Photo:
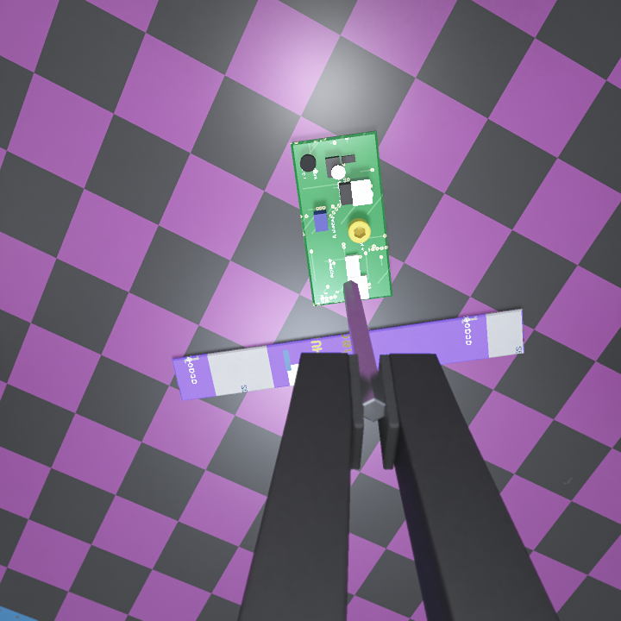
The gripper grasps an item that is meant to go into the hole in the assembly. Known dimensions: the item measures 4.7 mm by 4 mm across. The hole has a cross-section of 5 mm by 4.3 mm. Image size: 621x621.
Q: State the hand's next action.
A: Roll the item 8 degrees anticlockwise, as seen from its tail end. Shift the item 0.7 cm to the right and 0.2 cm toward the top of the picture. Then guide it straight in.
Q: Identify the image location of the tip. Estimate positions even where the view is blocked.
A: (350, 287)
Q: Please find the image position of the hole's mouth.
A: (359, 232)
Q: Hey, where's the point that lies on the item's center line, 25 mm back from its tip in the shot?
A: (356, 316)
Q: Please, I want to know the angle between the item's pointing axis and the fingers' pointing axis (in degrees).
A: 18 degrees
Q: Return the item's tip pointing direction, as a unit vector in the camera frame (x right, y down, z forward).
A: [0.00, -0.33, 0.95]
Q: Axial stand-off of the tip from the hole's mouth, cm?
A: Hard to tell when looking along the axis: roughly 5.3 to 7.8 cm. A look from the side would settle it.
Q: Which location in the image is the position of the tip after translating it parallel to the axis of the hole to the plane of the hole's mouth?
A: (340, 237)
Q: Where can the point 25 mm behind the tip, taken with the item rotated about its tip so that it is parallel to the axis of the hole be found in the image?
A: (356, 316)
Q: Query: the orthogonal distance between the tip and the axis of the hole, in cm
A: 0.7 cm
